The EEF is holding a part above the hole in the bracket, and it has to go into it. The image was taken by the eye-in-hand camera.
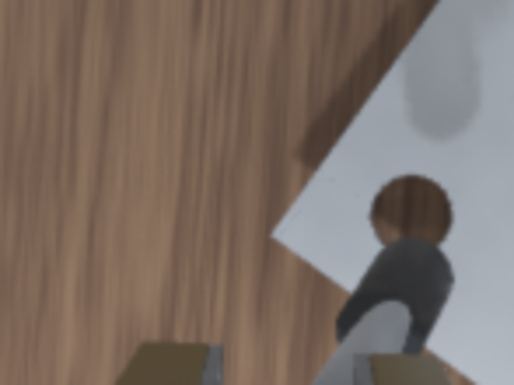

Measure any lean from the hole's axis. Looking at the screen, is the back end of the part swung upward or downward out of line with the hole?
downward

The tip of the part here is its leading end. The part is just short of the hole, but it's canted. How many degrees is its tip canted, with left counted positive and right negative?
-13°

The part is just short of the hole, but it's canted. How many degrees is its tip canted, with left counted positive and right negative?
-13°

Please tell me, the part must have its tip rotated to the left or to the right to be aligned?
To the left.

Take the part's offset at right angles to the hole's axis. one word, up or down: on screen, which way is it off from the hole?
down

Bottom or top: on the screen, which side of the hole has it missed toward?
bottom

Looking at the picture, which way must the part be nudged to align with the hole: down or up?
Up
